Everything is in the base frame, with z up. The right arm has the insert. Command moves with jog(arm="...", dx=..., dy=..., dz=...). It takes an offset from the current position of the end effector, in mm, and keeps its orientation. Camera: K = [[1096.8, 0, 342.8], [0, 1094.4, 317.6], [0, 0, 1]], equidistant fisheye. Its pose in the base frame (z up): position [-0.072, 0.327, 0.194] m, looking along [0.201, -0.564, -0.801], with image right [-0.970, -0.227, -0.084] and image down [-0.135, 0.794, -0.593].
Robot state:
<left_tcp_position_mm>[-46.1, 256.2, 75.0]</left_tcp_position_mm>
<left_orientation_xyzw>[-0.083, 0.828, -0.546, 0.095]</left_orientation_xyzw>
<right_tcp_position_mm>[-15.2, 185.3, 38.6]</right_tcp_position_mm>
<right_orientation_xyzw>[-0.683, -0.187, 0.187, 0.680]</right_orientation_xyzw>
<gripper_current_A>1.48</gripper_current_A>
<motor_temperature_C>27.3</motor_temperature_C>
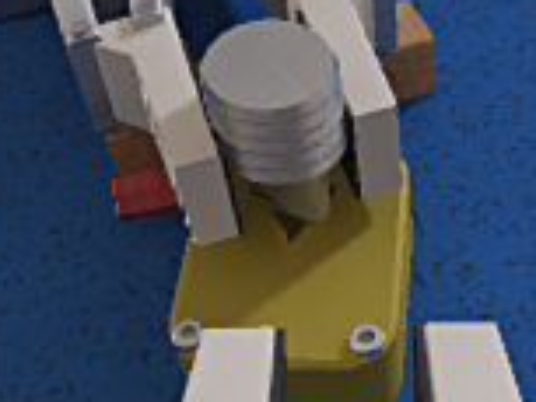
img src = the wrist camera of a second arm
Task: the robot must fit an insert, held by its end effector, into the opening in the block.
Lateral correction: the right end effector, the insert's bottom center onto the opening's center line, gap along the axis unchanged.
jog(arm="right", dx=-0.3, dy=-0.1, dz=0.0)

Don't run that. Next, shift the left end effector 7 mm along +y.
jog(arm="left", dx=0.0, dy=7.0, dz=0.0)

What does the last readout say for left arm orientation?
[-0.083, 0.828, -0.546, 0.095]
